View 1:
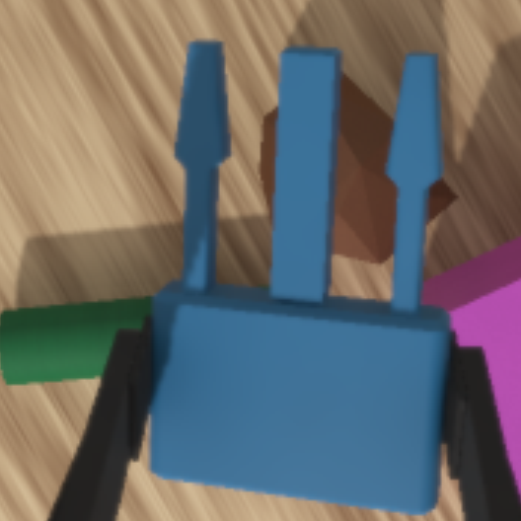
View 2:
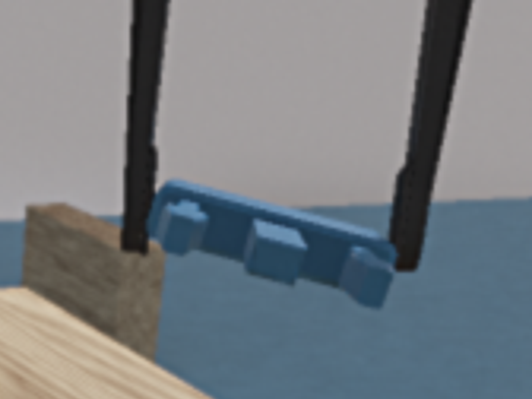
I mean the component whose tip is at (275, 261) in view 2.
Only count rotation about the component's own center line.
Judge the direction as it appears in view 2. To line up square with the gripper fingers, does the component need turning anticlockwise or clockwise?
anticlockwise

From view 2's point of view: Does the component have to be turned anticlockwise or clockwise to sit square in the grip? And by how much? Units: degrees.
11.0° anticlockwise

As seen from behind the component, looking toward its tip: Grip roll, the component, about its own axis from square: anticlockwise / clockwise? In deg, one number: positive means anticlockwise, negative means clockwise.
11.0
